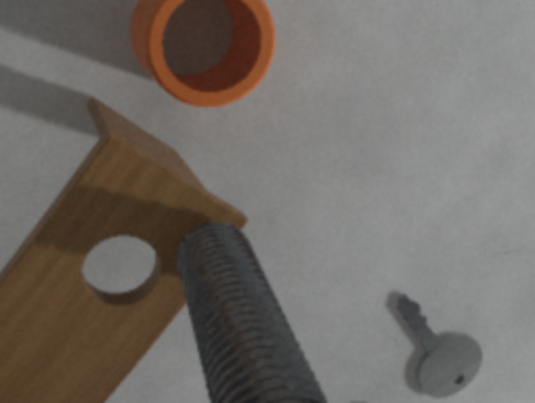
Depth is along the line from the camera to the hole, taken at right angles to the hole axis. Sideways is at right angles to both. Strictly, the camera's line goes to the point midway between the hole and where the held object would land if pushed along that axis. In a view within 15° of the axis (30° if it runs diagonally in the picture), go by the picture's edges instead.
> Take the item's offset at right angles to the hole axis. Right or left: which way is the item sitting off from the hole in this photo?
right
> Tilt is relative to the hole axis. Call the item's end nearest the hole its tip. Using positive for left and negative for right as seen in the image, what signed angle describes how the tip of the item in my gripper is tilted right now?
-5.7°
